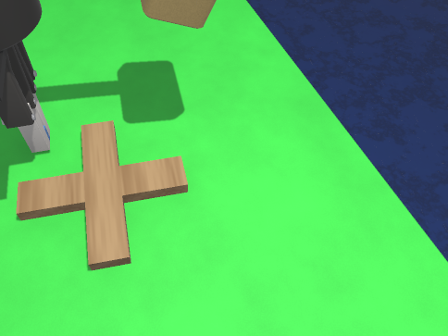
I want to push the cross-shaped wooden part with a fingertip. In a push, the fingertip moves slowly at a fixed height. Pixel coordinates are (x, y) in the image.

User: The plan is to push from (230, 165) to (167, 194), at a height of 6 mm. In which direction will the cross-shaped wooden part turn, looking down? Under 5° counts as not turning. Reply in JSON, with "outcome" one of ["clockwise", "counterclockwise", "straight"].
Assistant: {"outcome": "clockwise"}
